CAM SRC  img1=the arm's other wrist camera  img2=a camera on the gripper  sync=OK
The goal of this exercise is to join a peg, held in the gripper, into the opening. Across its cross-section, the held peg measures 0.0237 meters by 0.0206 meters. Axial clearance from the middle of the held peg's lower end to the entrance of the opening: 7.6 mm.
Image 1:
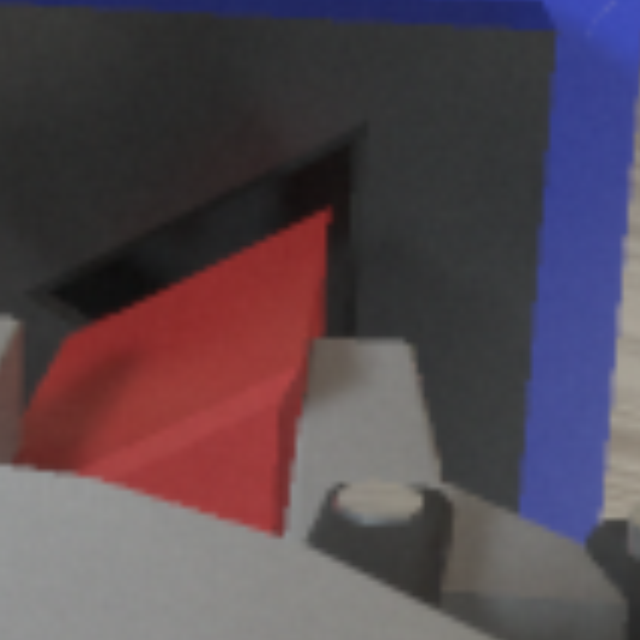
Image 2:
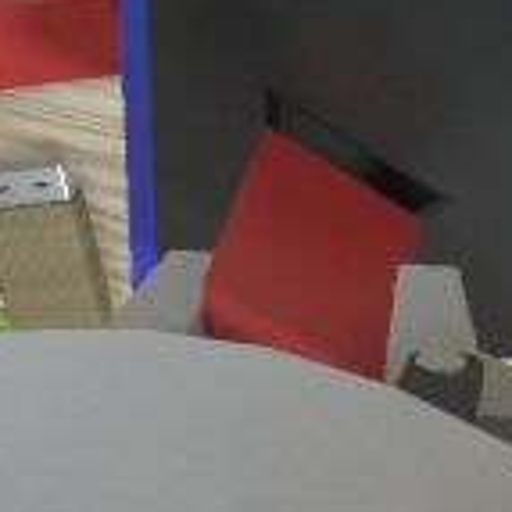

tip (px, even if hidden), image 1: (236, 344)
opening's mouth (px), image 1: (244, 307)
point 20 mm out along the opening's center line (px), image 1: (225, 371)
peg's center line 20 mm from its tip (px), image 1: (216, 415)
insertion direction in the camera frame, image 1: [0.09, -0.24, 0.97]
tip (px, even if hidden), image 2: (317, 208)
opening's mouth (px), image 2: (322, 194)
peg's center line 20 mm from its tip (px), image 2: (300, 273)
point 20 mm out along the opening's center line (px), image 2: (306, 256)
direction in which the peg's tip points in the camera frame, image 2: [0.10, -0.42, 0.90]
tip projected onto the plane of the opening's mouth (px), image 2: (323, 186)
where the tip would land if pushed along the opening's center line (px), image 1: (243, 321)
